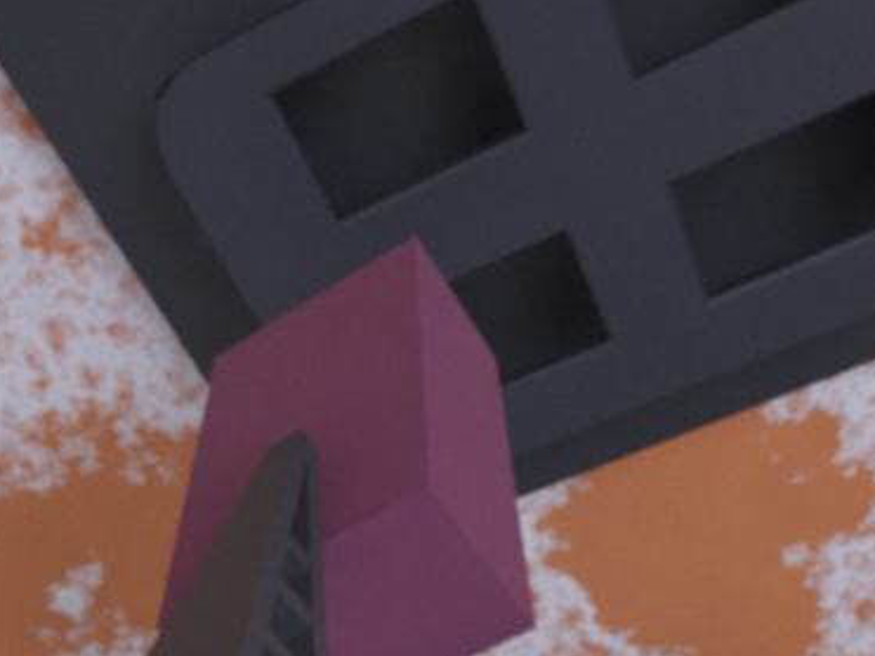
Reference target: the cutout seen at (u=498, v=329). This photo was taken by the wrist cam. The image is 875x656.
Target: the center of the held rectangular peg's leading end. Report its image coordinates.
(355, 357)
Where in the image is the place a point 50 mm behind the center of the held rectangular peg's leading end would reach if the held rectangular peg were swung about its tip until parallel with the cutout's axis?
(345, 548)
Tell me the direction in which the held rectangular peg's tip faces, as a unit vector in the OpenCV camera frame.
[-0.01, -0.65, 0.76]
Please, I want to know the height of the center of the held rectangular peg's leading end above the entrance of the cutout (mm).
42.4 mm
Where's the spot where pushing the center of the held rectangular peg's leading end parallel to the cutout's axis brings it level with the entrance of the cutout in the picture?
(361, 250)
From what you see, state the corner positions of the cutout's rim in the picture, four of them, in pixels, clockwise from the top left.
(384, 315), (567, 233), (611, 343), (437, 415)
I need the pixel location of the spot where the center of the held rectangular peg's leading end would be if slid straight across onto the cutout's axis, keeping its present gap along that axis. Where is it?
(517, 444)
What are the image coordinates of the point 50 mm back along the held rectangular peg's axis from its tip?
(349, 559)
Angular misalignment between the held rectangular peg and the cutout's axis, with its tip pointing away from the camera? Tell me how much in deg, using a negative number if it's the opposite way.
-2
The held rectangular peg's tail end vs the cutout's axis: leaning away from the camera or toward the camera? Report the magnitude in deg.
away, 2°
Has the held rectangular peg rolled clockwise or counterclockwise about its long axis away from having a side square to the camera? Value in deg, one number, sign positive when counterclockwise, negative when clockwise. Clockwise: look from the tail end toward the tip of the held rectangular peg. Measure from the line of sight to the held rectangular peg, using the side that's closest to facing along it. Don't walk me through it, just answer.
+35
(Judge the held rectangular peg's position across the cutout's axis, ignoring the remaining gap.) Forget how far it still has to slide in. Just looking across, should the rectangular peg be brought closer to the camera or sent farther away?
farther away
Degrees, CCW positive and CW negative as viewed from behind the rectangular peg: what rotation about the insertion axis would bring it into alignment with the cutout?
-7°
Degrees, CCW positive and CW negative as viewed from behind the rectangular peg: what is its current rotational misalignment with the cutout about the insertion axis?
7°
